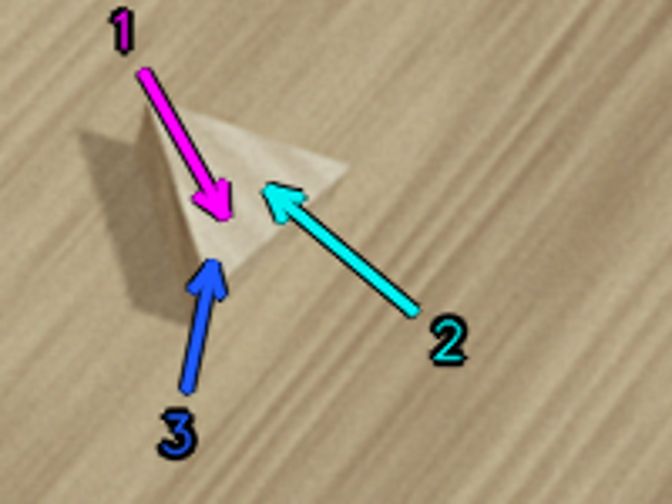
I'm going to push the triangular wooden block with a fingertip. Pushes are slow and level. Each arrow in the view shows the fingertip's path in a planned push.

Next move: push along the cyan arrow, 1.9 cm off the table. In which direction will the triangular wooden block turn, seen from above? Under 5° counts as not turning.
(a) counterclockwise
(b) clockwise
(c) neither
a
